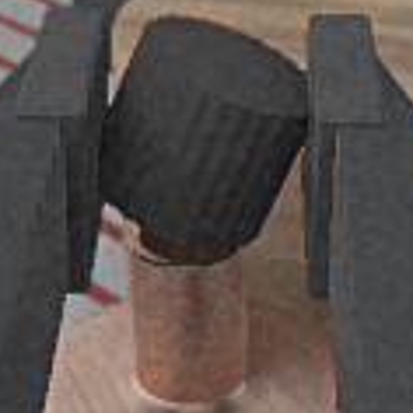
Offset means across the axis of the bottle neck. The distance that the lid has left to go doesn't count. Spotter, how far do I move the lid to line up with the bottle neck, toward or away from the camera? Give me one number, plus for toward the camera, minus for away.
-1.4 mm
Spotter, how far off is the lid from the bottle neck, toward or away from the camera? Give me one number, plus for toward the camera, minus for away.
+1.4 mm
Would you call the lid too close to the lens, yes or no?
Yes
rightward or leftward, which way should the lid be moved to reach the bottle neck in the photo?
rightward
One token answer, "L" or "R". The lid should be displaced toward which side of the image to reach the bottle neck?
R
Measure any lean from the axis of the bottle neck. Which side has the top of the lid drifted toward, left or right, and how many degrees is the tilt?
Right, 24°
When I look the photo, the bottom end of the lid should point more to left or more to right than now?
right
